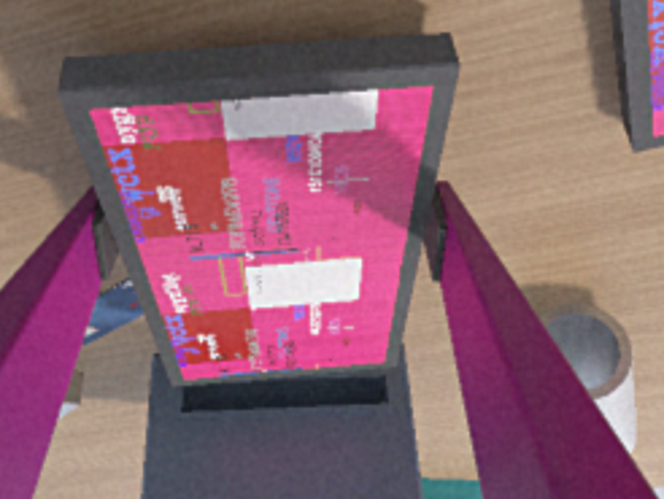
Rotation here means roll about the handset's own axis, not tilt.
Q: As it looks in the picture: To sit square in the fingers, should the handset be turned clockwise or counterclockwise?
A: clockwise

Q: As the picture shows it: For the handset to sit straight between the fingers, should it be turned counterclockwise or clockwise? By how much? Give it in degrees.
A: clockwise, 5°

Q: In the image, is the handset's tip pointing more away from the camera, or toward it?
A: away

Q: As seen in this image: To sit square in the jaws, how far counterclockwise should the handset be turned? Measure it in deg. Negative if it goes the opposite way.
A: -5
